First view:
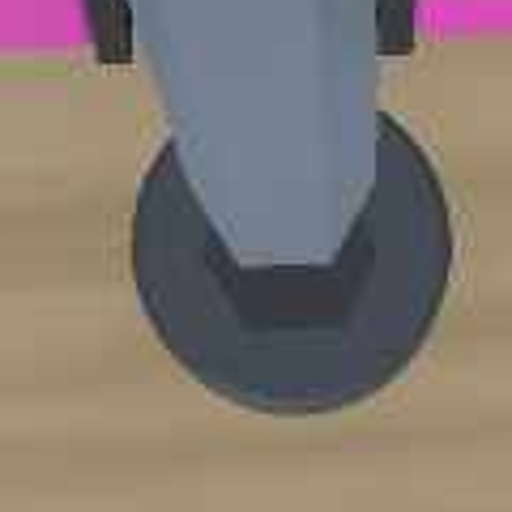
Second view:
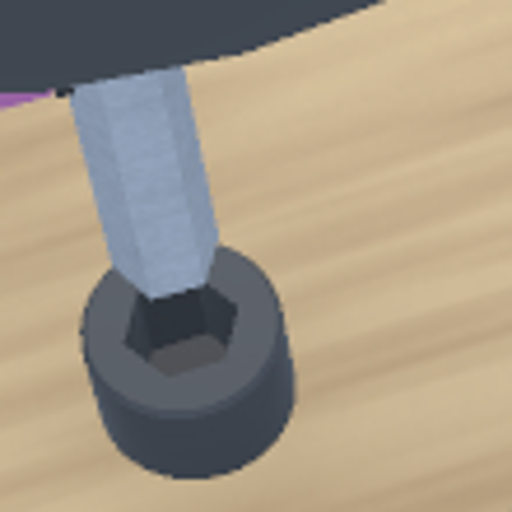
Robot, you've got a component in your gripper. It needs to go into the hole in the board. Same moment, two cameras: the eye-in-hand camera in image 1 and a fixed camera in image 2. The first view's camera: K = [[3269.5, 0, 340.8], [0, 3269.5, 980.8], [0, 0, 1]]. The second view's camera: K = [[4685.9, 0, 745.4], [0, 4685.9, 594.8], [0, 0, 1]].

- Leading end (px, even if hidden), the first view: x=282, y=185
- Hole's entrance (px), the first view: x=291, y=245
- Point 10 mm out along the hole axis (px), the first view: x=286, y=224
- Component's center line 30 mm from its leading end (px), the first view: x=258, y=29
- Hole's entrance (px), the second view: x=181, y=325
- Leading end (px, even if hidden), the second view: x=166, y=253
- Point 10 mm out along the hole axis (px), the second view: x=162, y=249
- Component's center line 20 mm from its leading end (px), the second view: x=129, y=98
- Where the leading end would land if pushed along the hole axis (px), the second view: x=187, y=341
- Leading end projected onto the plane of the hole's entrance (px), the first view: x=288, y=214
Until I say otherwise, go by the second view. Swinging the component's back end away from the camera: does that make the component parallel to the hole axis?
Yes
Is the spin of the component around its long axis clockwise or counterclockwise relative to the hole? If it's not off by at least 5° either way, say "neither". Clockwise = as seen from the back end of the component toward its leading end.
neither
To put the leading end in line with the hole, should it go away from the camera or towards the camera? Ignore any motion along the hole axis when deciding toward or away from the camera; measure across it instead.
Away
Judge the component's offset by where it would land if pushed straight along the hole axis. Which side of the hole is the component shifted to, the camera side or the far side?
The camera side, 1.3 mm.
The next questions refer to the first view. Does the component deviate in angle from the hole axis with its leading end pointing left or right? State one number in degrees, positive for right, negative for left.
0
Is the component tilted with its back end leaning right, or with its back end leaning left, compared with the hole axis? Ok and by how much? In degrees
0°
